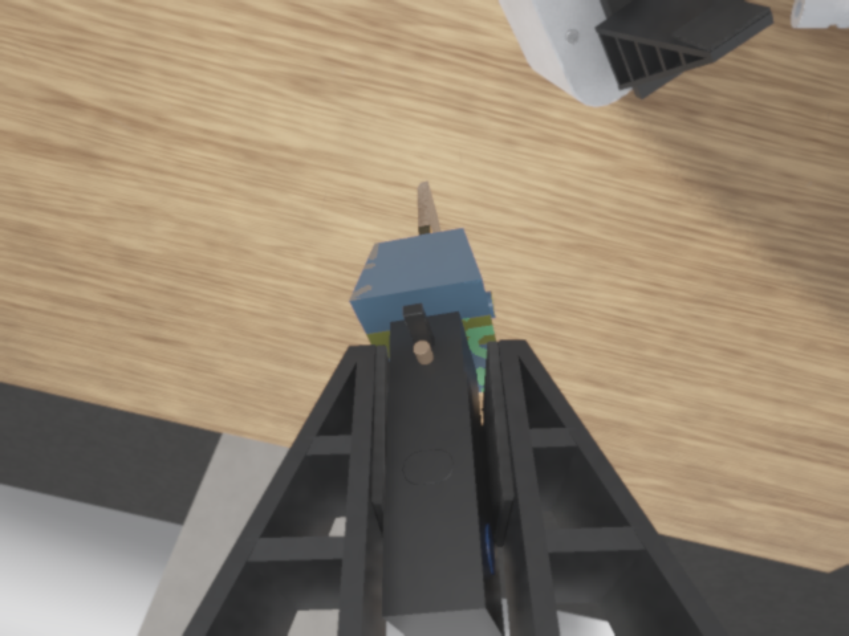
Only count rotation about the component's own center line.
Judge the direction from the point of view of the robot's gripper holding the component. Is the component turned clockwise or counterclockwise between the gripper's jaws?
Counterclockwise

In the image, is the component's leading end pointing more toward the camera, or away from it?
Away
